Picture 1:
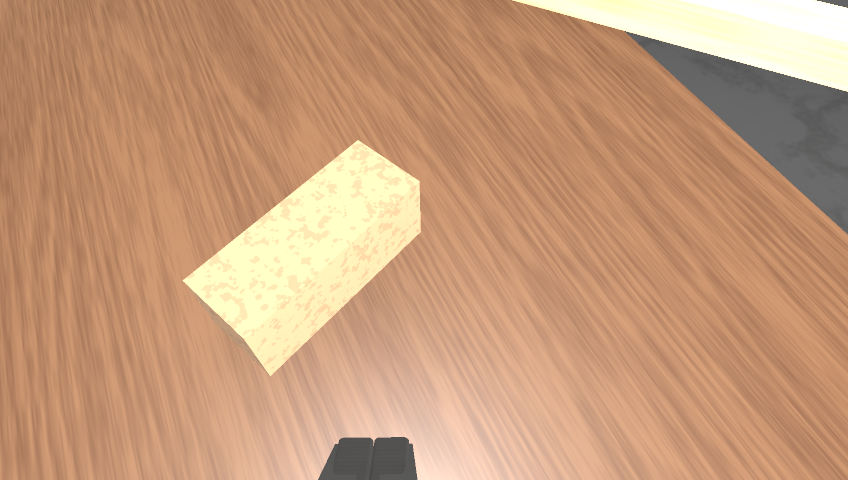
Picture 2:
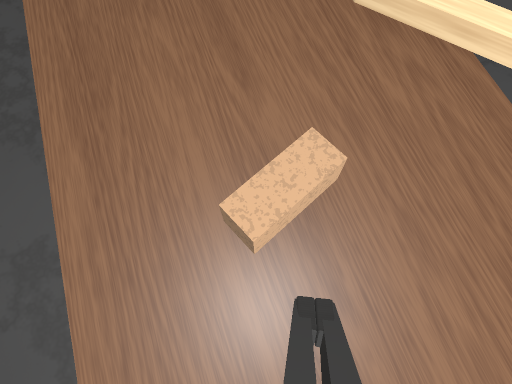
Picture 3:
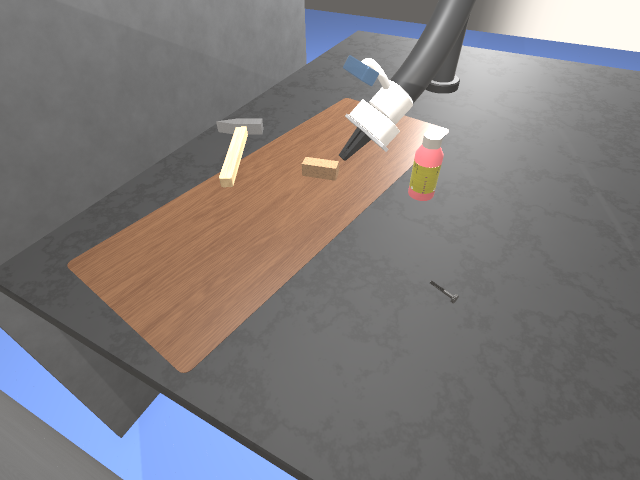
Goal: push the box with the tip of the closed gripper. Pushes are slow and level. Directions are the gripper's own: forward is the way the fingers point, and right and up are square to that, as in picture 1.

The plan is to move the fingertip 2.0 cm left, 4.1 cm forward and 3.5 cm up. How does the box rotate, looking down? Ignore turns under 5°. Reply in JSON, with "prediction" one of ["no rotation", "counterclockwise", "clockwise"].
{"prediction": "clockwise"}

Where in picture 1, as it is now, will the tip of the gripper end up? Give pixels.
(313, 256)
